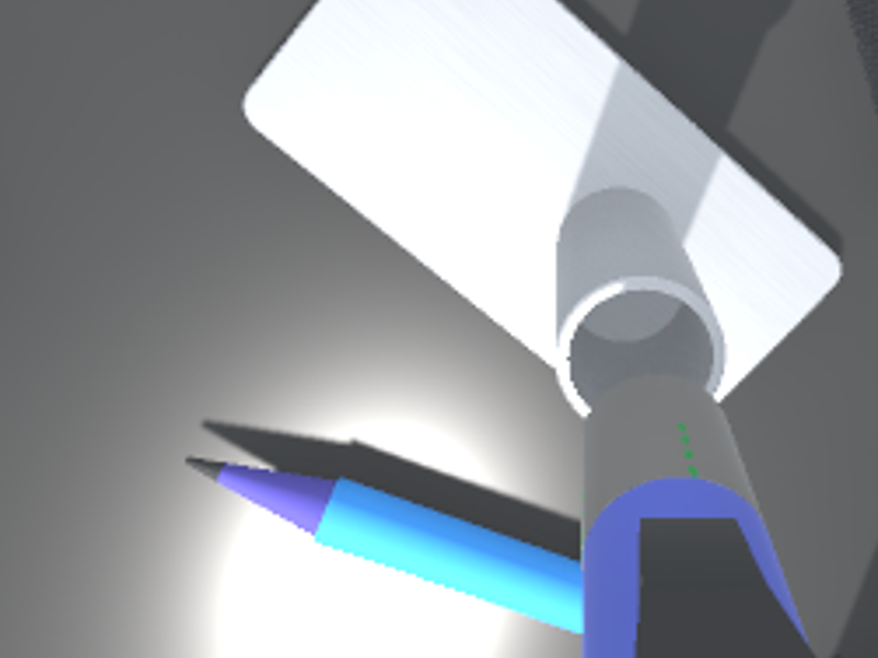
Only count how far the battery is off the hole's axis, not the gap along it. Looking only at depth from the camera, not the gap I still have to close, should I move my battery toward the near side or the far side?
Toward the near side.
